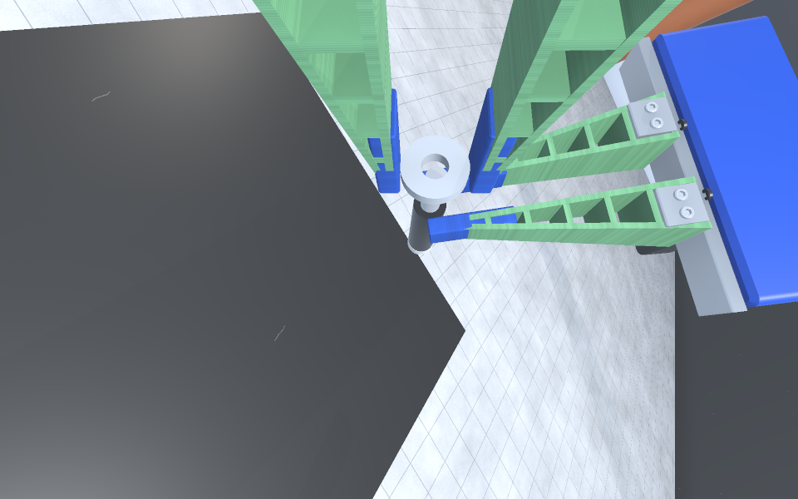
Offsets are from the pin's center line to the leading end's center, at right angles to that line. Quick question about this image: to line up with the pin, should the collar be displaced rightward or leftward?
It should be displaced rightward.

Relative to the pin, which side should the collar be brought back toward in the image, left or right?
Right

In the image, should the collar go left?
No
